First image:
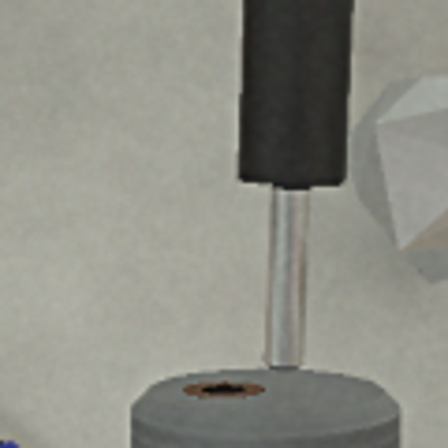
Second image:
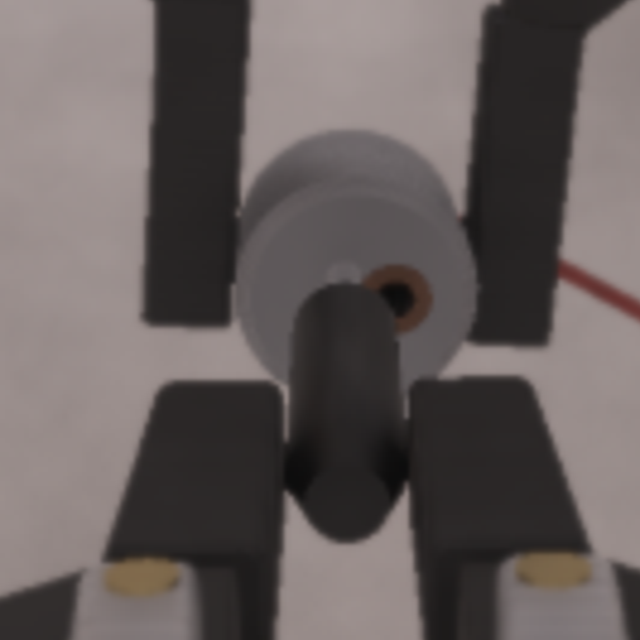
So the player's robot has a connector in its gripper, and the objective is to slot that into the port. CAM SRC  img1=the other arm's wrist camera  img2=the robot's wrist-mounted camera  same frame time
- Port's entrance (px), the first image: (223, 389)
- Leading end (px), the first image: (284, 368)
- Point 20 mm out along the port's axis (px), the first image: (222, 187)
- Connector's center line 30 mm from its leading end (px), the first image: (296, 53)
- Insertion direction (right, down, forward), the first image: [0.00, 0.99, 0.16]
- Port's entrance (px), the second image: (395, 299)
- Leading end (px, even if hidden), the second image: (343, 277)
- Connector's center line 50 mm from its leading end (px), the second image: (346, 458)
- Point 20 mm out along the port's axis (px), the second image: (408, 364)
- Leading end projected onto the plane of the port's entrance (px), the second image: (343, 269)
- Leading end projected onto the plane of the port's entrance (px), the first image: (284, 396)
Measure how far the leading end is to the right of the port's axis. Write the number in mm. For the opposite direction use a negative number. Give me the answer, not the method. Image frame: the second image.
-5.1
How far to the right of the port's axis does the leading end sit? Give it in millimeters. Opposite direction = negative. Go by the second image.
-5.1
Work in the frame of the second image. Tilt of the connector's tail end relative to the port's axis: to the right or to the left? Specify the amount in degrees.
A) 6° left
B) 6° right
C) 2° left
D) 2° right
C
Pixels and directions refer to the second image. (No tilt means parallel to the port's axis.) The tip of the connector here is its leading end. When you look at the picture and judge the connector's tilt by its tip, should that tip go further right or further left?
The tip should go further left.
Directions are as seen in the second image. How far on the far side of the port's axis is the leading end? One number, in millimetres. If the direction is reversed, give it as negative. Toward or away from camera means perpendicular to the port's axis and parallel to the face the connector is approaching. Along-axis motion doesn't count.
-4.4
